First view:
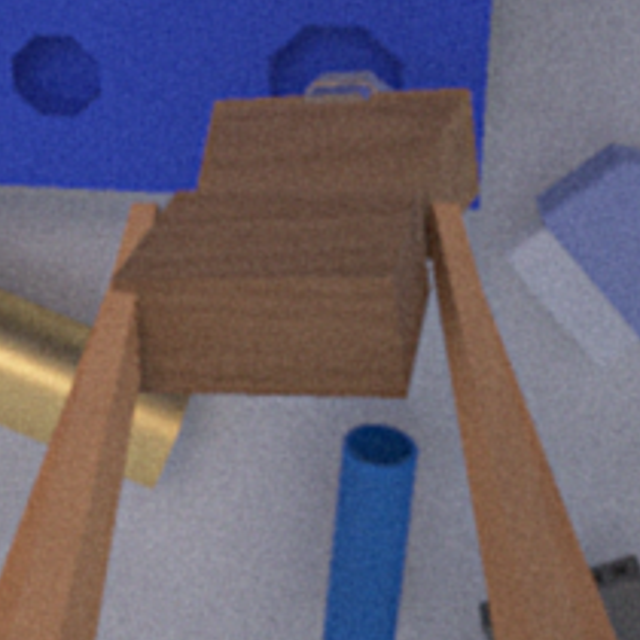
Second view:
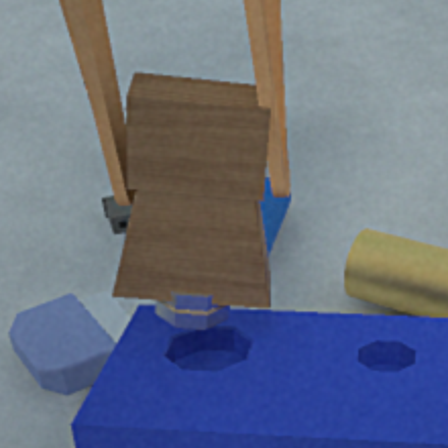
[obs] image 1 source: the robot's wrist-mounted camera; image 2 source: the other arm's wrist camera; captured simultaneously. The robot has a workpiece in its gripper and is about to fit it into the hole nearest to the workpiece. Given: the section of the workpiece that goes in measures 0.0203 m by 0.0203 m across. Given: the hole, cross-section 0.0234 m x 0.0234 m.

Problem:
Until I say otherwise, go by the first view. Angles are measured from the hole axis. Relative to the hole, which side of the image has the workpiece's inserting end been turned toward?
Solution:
Right
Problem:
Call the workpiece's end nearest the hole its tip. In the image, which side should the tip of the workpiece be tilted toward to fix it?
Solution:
Left
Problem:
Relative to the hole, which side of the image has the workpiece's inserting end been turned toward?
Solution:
Right
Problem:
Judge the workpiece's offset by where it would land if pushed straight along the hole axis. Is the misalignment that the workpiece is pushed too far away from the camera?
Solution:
Yes
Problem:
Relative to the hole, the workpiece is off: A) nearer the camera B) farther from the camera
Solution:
B
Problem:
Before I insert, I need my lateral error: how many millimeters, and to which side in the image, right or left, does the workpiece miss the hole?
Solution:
4.1 mm, right
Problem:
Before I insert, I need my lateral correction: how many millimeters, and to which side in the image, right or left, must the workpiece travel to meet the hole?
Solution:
4.1 mm, left
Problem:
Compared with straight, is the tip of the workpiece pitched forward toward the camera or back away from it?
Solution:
The tip is pitched back away from the camera.
